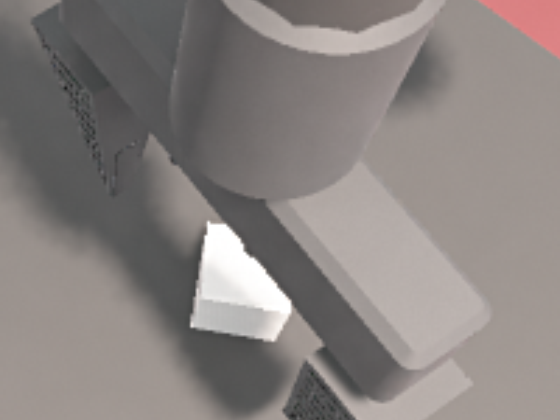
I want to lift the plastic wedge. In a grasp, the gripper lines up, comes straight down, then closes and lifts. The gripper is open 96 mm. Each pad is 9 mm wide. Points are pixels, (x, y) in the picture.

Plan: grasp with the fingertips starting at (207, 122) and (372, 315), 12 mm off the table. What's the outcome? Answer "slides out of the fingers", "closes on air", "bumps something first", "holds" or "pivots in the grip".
closes on air
